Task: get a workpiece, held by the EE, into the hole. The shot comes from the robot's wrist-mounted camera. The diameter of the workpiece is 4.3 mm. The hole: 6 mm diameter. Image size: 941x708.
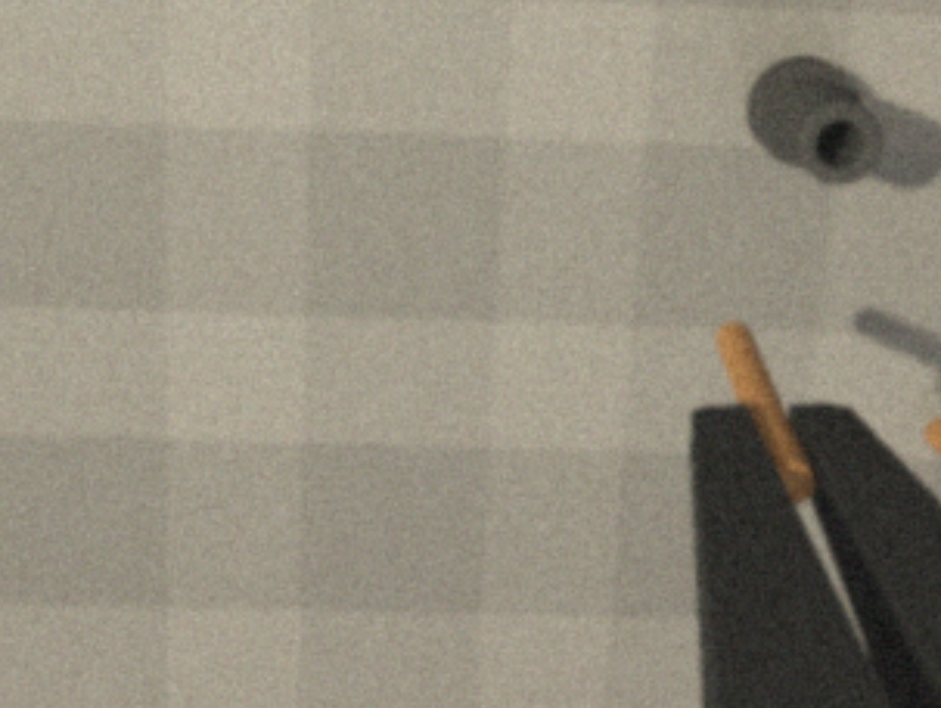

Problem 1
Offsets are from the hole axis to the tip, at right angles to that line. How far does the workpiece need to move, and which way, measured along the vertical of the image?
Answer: 20.0 mm toward the top
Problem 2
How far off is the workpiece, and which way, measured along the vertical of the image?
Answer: 20.0 mm toward the bottom
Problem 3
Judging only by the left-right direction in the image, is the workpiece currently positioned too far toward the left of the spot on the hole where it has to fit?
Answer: Yes
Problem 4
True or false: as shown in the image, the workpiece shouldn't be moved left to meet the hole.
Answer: True
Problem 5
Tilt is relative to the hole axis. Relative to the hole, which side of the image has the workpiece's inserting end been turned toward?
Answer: Right
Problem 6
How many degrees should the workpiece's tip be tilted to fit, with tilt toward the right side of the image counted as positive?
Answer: -3.3°
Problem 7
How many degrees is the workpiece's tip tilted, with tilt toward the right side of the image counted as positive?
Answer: 3.3°
